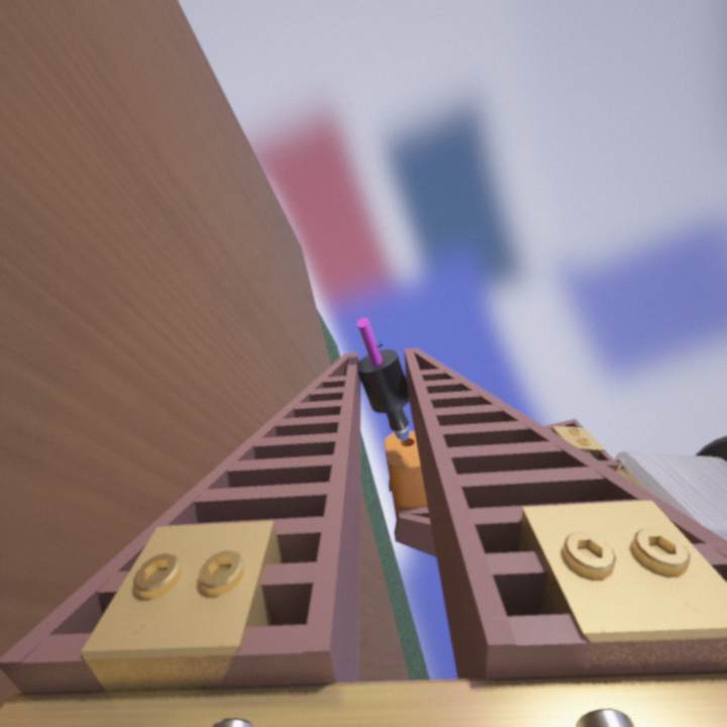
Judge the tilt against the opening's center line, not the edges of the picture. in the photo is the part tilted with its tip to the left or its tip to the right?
right
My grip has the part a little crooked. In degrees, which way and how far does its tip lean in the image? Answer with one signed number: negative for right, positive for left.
-10.1°
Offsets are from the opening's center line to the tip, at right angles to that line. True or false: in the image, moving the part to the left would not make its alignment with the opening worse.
False
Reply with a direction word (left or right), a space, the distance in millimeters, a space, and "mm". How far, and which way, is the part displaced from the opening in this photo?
left 1 mm
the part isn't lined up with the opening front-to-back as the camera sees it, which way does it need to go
back, away from the camera
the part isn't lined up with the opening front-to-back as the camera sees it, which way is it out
forward, toward the camera
